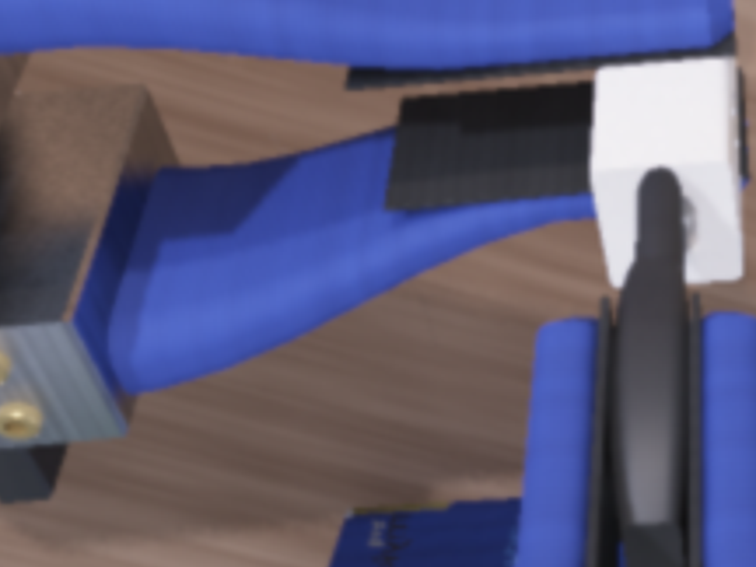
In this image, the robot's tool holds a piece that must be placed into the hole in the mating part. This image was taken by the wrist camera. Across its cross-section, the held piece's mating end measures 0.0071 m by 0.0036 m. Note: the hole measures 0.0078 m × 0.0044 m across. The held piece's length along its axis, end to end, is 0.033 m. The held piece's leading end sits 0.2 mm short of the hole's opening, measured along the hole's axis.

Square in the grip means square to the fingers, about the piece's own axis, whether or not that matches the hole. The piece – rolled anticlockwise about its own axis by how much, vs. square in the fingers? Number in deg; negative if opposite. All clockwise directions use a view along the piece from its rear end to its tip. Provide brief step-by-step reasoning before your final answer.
Across its tip, its midline runs from [643, 188] to [677, 187]
Square in the fingers, that would run from [643, 188] to [677, 187]
So it's rolled about 0°
Final answer: 0
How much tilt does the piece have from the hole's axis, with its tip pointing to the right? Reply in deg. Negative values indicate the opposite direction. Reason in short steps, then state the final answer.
Tip at [660, 187]
30 mm back along its center line: [656, 536]
If it were straight, that would be at [653, 535]
The difference has a component of 2.6 px to the right
At about 15.51 px/mm, that's 2.6 / 15.51 = 0.2 mm
Its rear end leans asin(0.2 / 30) = 0° that way
Final answer: 0
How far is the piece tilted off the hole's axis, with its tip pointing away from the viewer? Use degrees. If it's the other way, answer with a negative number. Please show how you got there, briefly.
If it were straight, the piece would be seen about 48° from end-on
It's seen about 48° from end-on
Its rear end leans 48 - 48 = 0°
Final answer: 0
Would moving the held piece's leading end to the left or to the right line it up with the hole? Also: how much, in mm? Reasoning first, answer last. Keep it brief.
Tip at [660, 187], hole at [668, 226]
Gap along the axis ≈ 0.2 mm
Pushed straight in, it lands at [660, 186]
Its miss has a component of 8.7 px to the left
Scale that way ≈ 12.55 px/mm
Offset = 8.7 / 12.55 = 0.7 mm
Final answer: 0.7 mm right
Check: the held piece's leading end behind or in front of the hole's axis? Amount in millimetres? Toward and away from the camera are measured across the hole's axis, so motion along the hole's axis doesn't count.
4.7 mm in front
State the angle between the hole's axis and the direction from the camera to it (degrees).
49
